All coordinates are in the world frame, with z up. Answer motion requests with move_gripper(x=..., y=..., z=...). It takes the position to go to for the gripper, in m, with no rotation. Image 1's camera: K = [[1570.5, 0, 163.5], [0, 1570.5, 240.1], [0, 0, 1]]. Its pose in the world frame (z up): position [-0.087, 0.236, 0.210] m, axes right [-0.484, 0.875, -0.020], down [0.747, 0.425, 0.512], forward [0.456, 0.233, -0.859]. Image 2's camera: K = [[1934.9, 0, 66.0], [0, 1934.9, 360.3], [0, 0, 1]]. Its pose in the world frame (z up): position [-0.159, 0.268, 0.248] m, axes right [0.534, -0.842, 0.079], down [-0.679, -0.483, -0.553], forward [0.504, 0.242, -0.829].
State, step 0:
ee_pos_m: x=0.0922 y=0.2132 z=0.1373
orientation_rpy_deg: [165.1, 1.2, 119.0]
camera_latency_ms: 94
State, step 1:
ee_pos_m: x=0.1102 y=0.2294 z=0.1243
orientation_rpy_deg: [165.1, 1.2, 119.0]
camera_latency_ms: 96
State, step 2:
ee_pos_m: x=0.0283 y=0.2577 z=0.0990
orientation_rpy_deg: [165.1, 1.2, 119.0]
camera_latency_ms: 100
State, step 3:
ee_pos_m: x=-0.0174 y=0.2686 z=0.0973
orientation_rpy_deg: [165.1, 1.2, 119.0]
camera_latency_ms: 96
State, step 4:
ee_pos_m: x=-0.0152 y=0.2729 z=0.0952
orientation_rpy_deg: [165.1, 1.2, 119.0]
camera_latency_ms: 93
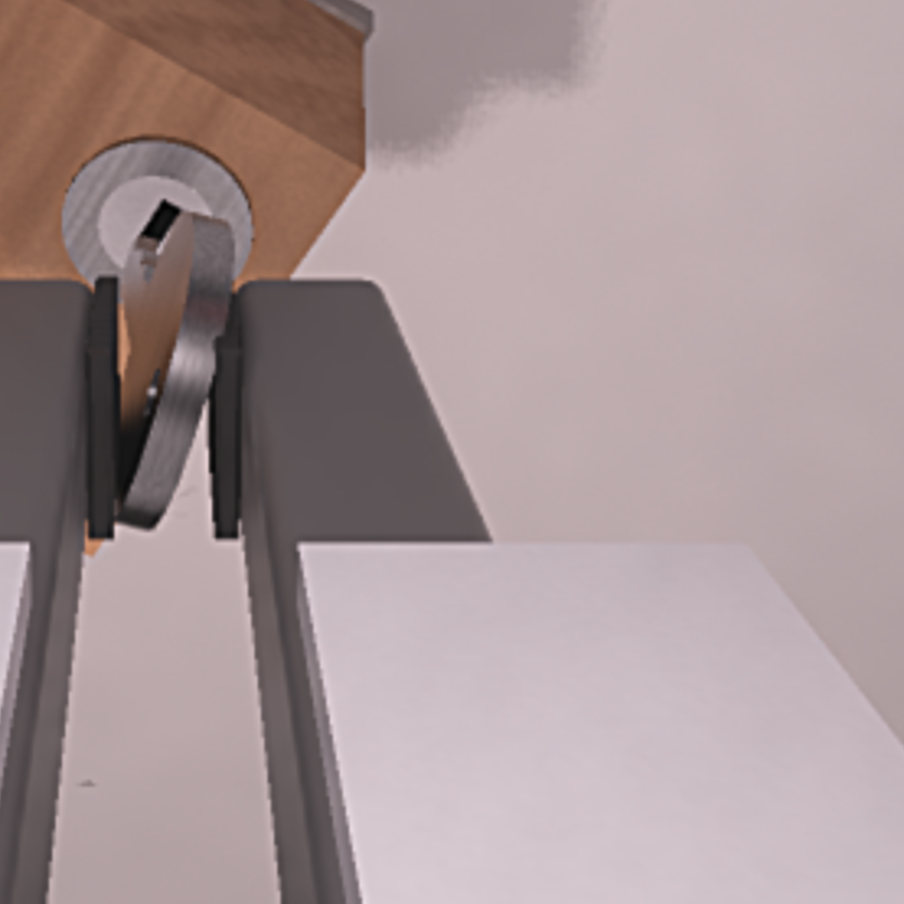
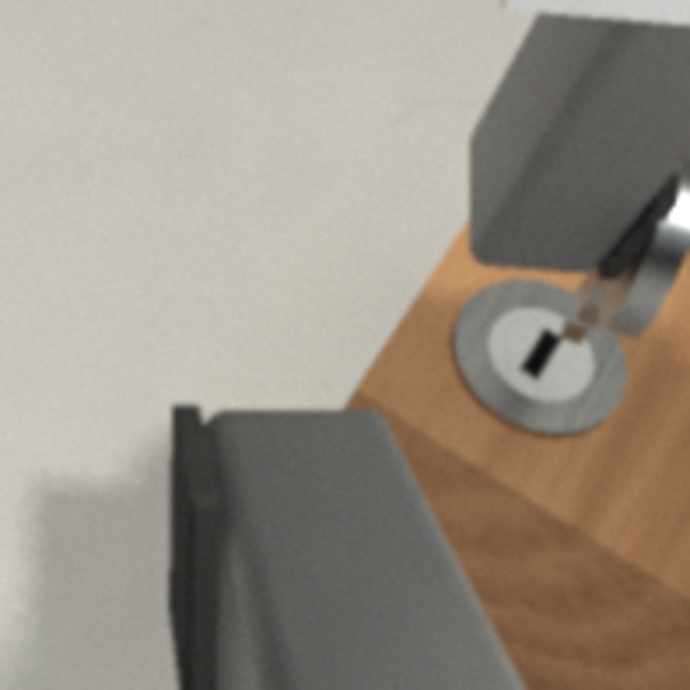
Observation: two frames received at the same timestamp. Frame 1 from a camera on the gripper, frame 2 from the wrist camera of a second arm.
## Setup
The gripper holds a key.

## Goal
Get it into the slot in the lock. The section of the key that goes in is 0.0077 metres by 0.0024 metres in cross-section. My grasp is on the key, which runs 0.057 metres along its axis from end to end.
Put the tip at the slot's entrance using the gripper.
move_gripper(x=-0.0157, y=0.2747, z=0.0884)
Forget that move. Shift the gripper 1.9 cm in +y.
move_gripper(x=-0.0152, y=0.2919, z=0.0952)
